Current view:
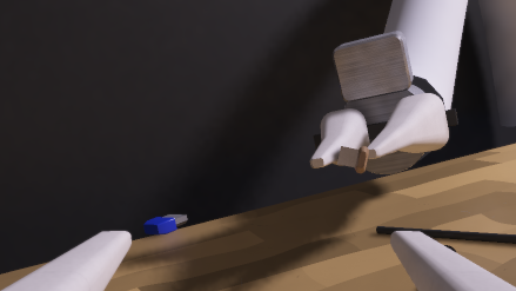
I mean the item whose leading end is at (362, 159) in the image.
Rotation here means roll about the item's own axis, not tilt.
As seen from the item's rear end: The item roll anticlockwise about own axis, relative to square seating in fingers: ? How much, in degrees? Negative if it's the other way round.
21
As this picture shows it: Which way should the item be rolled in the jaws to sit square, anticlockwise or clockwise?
Anticlockwise
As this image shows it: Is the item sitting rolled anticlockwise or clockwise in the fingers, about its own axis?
Clockwise
